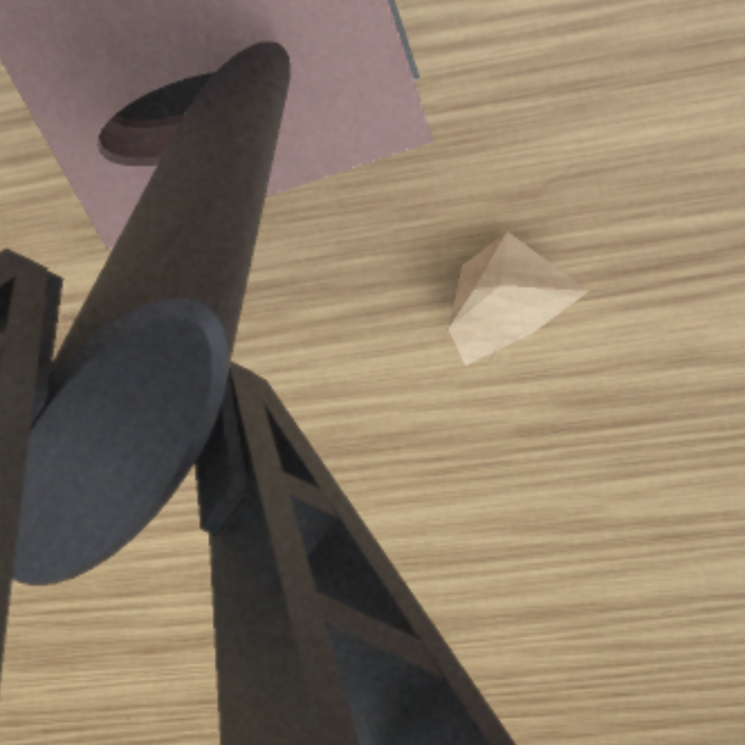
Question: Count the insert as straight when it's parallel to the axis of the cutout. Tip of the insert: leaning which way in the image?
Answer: Right
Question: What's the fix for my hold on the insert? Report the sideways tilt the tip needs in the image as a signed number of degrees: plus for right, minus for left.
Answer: -7°
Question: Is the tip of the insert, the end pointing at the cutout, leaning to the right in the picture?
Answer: Yes
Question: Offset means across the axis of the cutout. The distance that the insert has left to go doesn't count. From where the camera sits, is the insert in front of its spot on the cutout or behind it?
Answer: in front
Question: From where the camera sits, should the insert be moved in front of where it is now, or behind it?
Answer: behind
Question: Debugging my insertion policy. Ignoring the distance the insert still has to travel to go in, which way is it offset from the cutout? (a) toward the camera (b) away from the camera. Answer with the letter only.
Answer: a
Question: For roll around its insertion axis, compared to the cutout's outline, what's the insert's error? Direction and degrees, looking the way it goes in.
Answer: Counterclockwise 37°
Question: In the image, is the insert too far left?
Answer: No
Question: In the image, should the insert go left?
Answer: Yes
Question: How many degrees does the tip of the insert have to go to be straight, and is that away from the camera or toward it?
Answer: 15°, toward the camera
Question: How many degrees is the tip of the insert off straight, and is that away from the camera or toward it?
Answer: 15°, away from the camera
